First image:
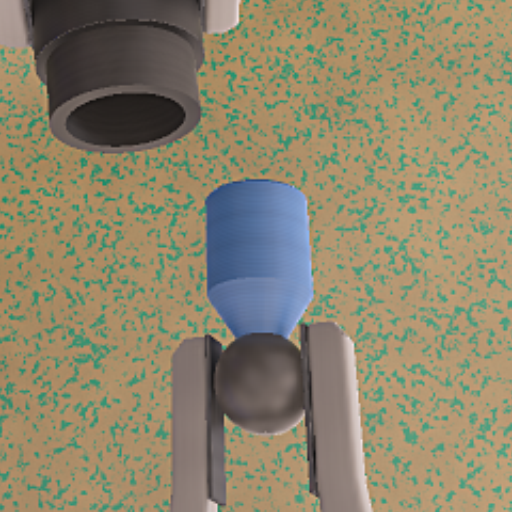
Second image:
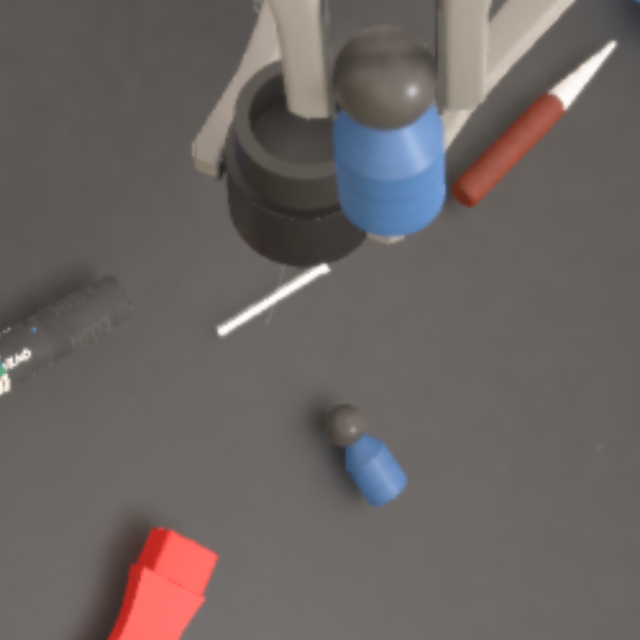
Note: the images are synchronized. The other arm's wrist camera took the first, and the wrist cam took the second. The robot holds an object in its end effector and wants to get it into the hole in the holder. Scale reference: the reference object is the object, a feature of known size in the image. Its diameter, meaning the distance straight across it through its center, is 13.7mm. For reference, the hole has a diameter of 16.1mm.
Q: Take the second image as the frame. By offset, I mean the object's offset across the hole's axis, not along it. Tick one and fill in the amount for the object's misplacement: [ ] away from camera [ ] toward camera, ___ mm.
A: Toward camera, 15.7 mm

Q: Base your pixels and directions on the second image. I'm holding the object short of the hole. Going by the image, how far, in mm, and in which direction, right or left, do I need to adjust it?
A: 12.2 mm, left

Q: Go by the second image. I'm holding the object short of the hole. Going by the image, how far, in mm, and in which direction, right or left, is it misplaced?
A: 12.2 mm, right

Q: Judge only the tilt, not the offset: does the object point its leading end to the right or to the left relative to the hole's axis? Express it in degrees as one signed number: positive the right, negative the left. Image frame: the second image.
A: 5

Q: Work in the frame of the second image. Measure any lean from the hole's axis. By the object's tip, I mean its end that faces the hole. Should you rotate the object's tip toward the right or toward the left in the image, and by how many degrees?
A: Toward the left, 5°

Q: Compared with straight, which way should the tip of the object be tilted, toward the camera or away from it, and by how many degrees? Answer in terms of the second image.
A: Away from the camera, 3°

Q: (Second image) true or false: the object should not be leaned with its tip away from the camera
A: false

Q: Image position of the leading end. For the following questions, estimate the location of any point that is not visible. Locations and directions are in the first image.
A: (255, 198)

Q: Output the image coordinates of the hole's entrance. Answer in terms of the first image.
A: (125, 120)

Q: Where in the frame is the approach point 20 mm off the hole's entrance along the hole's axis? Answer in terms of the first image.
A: (139, 266)

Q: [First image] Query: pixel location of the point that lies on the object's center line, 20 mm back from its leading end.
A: (262, 346)

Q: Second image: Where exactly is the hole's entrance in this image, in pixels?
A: (305, 115)

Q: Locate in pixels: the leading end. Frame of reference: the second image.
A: (391, 192)

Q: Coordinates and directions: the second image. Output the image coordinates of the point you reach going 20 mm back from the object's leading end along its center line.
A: (386, 101)

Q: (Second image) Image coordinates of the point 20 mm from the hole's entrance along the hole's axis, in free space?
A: (307, 34)

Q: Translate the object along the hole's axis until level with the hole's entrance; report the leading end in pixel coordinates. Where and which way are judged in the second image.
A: (388, 222)

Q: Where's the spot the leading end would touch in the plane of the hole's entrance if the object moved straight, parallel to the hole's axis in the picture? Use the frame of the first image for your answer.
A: (247, 144)

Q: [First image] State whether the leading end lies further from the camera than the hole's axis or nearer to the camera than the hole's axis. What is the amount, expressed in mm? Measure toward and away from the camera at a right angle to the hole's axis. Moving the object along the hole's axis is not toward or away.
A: 11.8 mm further

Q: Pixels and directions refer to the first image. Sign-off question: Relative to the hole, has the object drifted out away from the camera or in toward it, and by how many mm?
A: Out away from the camera, 11.8 mm
